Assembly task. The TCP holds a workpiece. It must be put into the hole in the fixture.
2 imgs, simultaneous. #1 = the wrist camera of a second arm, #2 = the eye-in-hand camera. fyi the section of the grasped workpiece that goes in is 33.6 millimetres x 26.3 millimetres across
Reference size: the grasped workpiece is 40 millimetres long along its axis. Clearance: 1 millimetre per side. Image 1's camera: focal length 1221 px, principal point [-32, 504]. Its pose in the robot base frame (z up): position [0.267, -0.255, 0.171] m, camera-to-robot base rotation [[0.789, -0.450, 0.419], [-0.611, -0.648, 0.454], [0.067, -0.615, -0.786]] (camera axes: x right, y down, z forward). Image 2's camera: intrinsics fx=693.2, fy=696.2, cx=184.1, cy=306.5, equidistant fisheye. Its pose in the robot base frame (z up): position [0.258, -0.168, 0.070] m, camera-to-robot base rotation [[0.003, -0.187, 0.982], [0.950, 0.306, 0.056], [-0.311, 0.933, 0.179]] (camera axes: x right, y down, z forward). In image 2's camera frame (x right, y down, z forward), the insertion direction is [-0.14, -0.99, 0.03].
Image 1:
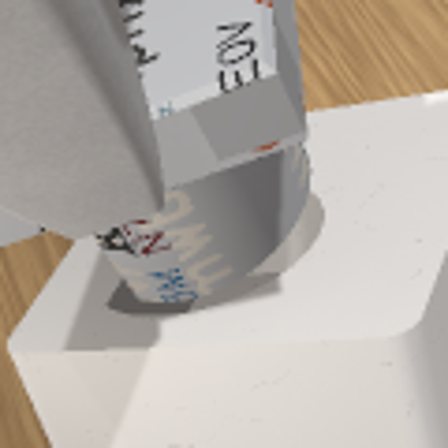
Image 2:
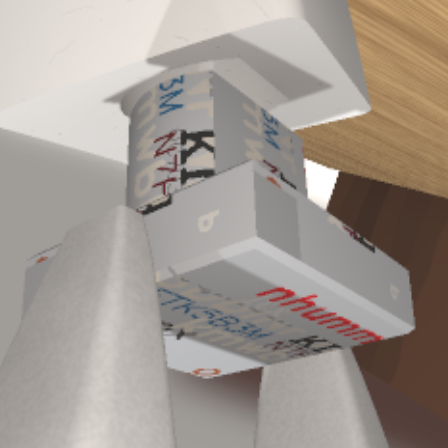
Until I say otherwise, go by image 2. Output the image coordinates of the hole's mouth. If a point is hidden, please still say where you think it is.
[214, 95]
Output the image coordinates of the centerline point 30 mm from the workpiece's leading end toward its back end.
[223, 275]
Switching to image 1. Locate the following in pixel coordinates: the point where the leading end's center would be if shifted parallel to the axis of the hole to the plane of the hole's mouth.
[208, 240]
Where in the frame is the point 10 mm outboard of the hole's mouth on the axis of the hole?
[184, 186]
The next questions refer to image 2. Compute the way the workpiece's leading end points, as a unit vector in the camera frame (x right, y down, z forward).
[0.00, -0.94, 0.34]
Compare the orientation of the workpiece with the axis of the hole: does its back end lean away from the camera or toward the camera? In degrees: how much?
Toward, 19°
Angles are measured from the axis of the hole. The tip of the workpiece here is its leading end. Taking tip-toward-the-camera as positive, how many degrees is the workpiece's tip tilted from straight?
-19 degrees
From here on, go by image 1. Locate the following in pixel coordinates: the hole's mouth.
[203, 244]
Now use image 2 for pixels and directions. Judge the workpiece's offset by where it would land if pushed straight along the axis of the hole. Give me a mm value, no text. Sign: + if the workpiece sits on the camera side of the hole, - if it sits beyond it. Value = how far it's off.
-1.2
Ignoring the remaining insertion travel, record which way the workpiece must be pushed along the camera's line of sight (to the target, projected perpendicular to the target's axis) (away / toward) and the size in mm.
Toward, 1.2 mm
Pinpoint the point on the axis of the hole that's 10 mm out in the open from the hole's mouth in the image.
[222, 146]
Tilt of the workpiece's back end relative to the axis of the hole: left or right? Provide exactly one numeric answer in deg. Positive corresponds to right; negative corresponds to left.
-6
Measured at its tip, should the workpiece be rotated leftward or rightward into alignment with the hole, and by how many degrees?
Leftward, 6°
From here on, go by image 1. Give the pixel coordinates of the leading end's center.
[197, 206]
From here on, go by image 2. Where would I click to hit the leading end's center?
[219, 126]
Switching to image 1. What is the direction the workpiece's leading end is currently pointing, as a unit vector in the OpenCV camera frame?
[0.51, 0.45, 0.73]
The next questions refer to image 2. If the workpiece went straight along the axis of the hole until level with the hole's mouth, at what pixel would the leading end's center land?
[214, 97]
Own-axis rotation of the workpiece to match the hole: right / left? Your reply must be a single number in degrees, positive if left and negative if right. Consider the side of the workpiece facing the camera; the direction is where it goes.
-15
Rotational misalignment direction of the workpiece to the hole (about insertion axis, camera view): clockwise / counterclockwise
counterclockwise
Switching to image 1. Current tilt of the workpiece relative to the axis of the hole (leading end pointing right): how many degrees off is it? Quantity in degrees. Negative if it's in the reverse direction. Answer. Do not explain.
10
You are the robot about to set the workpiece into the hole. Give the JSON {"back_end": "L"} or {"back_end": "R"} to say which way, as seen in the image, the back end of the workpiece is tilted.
{"back_end": "L"}
